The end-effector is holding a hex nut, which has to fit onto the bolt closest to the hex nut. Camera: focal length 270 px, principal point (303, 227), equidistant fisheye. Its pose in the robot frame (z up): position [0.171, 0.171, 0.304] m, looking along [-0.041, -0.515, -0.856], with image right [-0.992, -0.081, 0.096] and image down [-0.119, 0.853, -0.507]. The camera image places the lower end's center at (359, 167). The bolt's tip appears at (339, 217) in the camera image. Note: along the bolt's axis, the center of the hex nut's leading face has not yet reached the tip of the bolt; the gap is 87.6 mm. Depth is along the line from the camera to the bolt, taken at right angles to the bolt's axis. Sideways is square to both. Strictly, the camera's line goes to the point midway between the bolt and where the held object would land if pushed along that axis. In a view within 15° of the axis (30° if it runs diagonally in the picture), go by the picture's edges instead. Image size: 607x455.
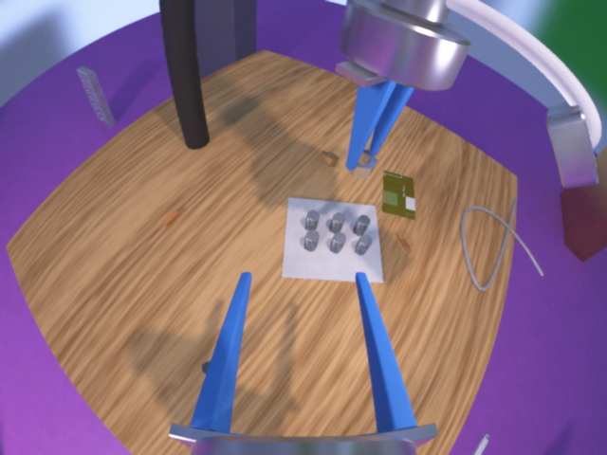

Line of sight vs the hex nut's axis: 46.5°
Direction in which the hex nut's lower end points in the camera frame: [-0.10, 0.51, 0.86]
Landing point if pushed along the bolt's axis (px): (340, 216)

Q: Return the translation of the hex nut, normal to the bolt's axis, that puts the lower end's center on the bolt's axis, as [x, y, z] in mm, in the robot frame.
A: [1.5, 1.7, 0.0]

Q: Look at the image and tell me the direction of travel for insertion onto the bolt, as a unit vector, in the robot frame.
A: [0.00, 0.00, -1.00]

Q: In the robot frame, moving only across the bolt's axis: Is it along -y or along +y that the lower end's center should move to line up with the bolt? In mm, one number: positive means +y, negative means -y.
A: 1.7
